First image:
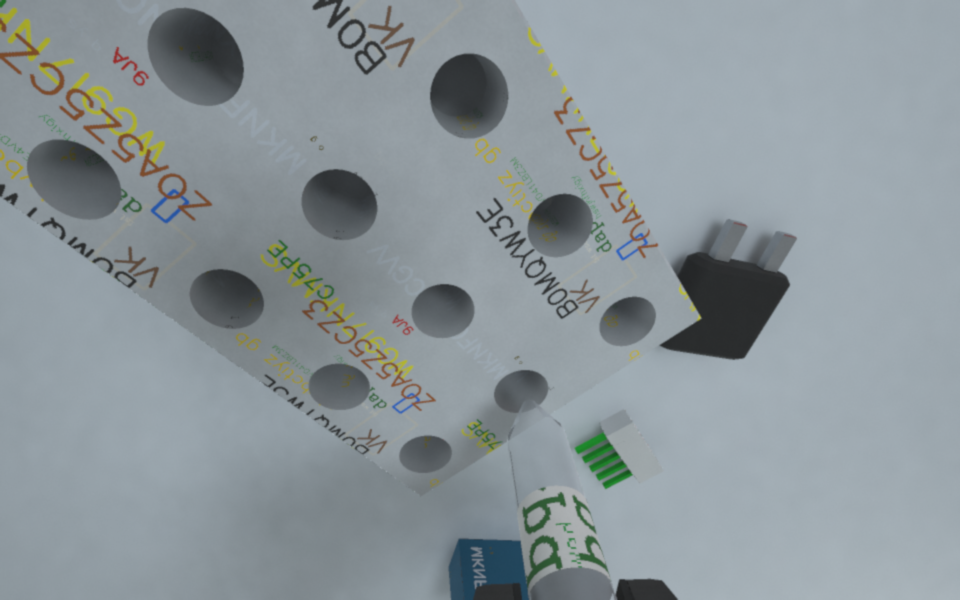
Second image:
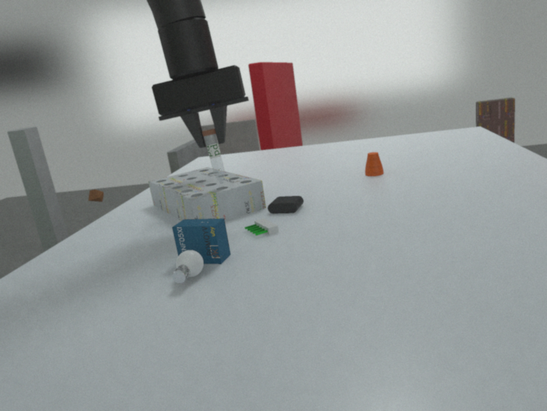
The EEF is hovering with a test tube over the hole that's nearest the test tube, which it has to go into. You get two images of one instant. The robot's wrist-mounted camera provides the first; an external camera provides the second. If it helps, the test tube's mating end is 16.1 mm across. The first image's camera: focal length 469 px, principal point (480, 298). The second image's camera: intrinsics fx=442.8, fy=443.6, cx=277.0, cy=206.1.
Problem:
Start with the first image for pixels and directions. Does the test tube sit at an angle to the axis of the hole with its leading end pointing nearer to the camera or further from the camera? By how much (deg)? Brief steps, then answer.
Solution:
If it were straight, the test tube would be seen about 44° from end-on
It's seen about 40° from end-on
Its rear end leans 44 - 40 = 4° nearer to the camera, so its leading end points further from the camera
=> 4 degrees further
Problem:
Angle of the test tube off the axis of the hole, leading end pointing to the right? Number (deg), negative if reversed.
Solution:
+4
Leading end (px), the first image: (529, 405)
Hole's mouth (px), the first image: (521, 392)
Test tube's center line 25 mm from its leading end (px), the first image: (543, 469)
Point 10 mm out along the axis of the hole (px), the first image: (528, 414)
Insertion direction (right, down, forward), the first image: [-0.13, -0.49, 0.86]
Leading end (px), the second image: (222, 183)
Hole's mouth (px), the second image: (222, 188)
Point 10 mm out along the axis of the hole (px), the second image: (220, 181)
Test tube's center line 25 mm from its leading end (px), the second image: (217, 165)
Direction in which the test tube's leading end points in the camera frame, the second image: [0.21, 0.95, 0.22]
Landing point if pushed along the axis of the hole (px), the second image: (222, 188)
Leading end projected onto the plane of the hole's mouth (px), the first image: (523, 389)
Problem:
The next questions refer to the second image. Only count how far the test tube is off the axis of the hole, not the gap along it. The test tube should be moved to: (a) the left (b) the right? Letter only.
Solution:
a
